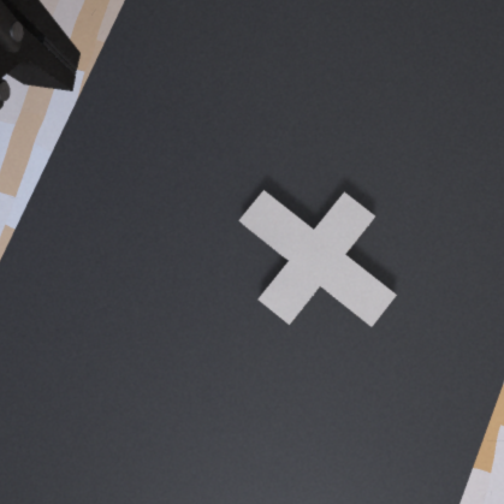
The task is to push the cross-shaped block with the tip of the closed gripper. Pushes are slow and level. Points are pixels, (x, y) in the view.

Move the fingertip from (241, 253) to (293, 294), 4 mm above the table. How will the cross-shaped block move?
It slides, and turns counterclockwise by about 25° (seen from above).
